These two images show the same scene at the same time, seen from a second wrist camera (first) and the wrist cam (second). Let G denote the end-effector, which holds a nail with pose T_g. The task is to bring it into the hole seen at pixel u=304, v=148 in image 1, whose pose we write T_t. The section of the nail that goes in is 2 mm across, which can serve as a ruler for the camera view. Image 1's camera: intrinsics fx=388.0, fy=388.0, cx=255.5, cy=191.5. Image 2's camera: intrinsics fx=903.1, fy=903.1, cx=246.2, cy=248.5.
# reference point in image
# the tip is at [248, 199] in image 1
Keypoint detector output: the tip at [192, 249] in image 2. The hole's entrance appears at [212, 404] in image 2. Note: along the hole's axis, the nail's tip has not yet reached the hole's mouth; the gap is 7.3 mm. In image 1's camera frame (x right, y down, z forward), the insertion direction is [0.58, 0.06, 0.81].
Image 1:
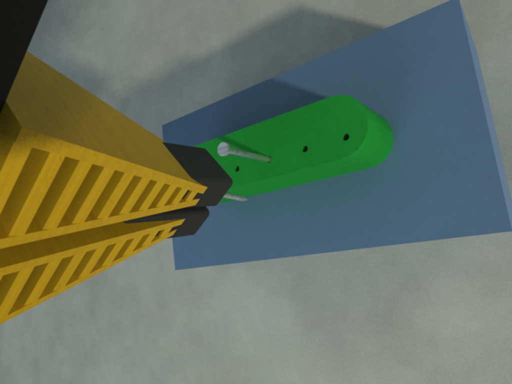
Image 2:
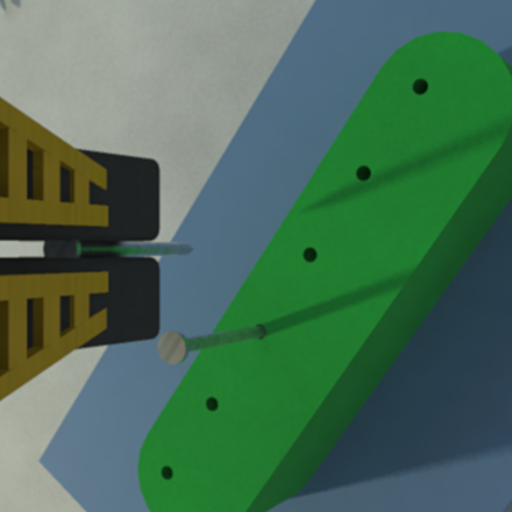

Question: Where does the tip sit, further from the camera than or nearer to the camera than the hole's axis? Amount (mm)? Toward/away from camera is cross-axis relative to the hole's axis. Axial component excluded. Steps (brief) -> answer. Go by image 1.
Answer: Image 1: tip at [248, 199], hole at [304, 148]
Image 2: tip at [192, 249], hole at [212, 404]
Let g be the gap along the axis, d the offset away from image 1's camera, and s the offset downward in image 1
s ≈ 20.5 mm
In image 1 it looks 13.4 mm out along the axis: 0.5 g + 0.86 d - 0.13 s = 13.4
In image 2 it looks -3.9 mm out along the axis: 0.52 g - 0.82 d + 0.21 s = -3.9
Solving: g = 7.1 mm, d = 14.5 mm
=> Further, 14.5 mm
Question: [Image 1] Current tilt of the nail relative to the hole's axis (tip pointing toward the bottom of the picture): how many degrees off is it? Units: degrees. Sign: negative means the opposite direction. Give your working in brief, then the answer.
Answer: Tip at [248, 199]
10 mm back along its center line: [227, 195]
If it were straight, that would be at [230, 198]
The difference has a component of 2.4 px toward the top of the picture
At about 3.03 px/mm, that's 2.4 / 3.03 = 0.8 mm
Its back end leans asin(0.8 / 10) = 5° that way, so its tip points toward the bottom of the picture
=> 5
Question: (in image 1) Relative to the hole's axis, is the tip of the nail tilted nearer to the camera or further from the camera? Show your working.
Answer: Tip at [248, 199]
10 mm back along its center line: [227, 195]
If it were straight, that would be at [230, 198]
The difference has a component of 2.9 px further from the camera
At about 2.35 px/mm, that's 2.9 / 2.35 = 1.2 mm
Its back end leans asin(1.2 / 10) = 7° that way, so its tip points nearer to the camera
=> Nearer
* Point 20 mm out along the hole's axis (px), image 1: [272, 139]
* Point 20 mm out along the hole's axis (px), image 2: [141, 425]
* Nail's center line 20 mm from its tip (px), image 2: [134, 249]
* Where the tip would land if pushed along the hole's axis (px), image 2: [216, 248]
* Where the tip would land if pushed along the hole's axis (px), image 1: [260, 200]
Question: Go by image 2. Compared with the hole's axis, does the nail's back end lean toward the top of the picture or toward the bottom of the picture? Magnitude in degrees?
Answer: Down, 1 degree
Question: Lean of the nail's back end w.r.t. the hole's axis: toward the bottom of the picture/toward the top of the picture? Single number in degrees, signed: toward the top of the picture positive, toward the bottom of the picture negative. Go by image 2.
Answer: -1
